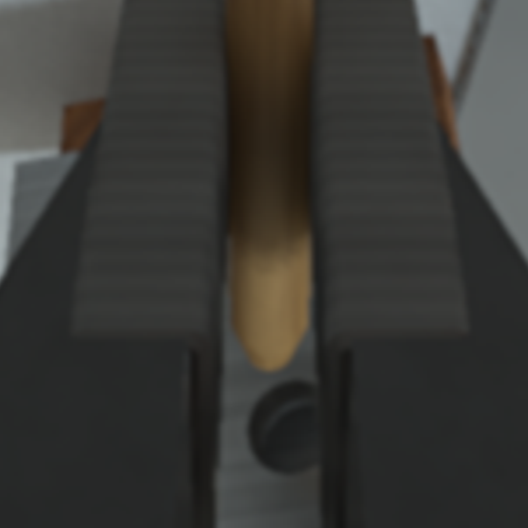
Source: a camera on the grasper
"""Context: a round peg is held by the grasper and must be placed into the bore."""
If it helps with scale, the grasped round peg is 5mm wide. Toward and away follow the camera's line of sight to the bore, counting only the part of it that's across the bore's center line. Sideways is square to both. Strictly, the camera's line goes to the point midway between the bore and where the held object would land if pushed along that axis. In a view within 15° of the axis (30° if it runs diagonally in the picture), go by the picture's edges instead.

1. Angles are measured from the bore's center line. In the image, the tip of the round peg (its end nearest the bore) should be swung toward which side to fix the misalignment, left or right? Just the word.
right
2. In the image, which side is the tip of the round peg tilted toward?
Left
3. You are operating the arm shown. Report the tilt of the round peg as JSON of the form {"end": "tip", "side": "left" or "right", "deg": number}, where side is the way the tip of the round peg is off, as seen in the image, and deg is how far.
{"end": "tip", "side": "left", "deg": 22}
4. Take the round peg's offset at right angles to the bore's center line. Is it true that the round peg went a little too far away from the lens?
Yes
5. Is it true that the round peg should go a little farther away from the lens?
No
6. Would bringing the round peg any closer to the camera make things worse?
No
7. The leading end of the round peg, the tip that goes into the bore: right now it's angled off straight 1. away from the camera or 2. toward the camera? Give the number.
2
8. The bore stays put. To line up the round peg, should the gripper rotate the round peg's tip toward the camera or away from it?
Rotate the tip 10° away from the camera.
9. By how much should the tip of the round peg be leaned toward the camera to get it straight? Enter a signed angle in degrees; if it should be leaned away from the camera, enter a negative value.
-10°
